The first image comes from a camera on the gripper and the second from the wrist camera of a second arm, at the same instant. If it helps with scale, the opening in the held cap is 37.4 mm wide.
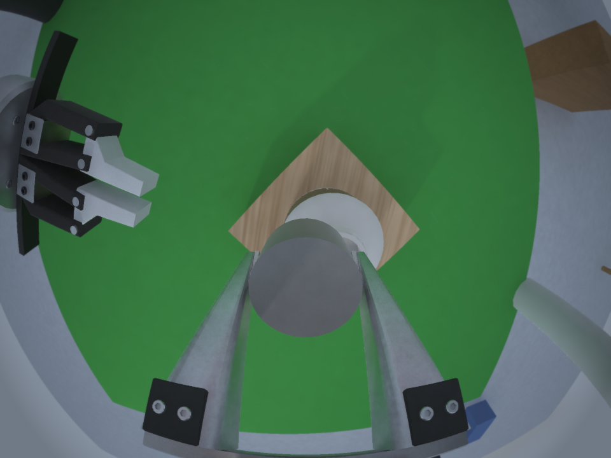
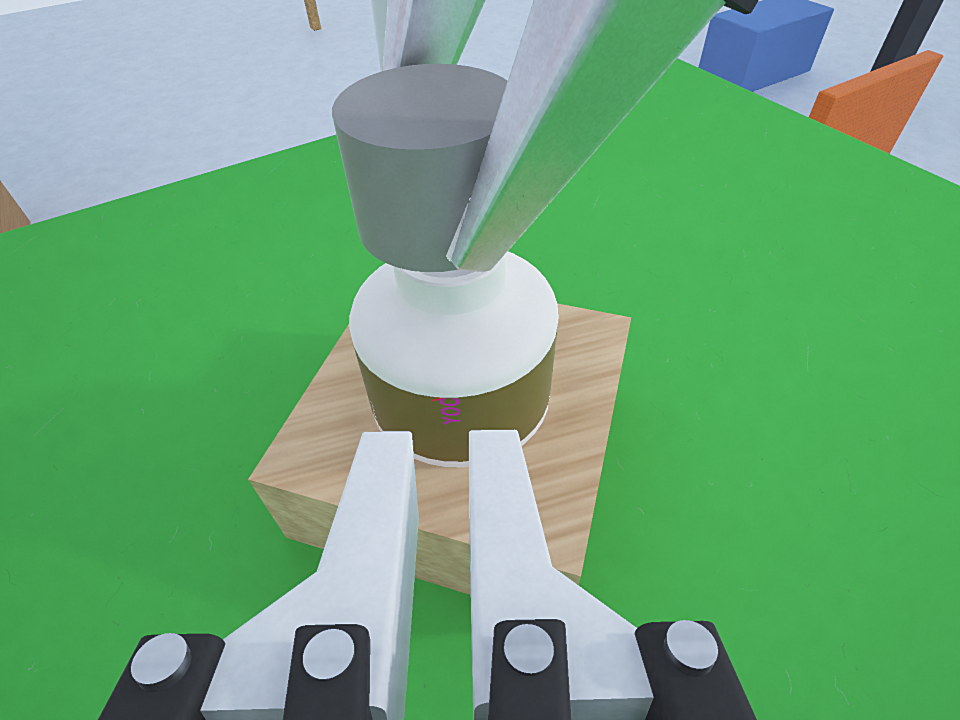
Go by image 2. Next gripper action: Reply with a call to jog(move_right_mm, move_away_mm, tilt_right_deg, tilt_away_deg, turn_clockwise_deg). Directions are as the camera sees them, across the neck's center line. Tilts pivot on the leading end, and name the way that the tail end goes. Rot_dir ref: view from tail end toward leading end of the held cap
jog(2.3, 20.6, 0, 0, 0)
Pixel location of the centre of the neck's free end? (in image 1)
[337, 261]
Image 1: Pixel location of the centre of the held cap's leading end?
[305, 260]
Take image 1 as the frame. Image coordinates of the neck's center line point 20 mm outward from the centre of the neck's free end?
[342, 276]
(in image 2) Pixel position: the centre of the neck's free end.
[448, 246]
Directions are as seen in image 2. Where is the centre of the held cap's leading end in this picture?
[438, 221]
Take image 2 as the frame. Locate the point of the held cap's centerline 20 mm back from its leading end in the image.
[431, 148]
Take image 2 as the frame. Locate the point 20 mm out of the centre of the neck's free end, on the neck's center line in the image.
[444, 190]
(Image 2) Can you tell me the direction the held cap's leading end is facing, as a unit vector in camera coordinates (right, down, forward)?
[0.03, 0.66, 0.75]
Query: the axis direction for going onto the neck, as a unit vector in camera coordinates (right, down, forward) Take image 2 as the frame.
[0.03, 0.66, 0.75]
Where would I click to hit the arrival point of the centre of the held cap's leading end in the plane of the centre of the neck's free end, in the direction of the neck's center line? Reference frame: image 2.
[444, 291]
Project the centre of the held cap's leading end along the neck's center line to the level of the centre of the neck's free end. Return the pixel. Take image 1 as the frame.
[305, 245]
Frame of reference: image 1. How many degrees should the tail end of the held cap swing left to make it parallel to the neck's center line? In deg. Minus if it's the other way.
0
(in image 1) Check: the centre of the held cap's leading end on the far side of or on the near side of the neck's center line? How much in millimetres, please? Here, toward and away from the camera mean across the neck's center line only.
near side, 13.1 mm
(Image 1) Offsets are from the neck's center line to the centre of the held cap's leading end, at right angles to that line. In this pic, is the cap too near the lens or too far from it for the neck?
Too near
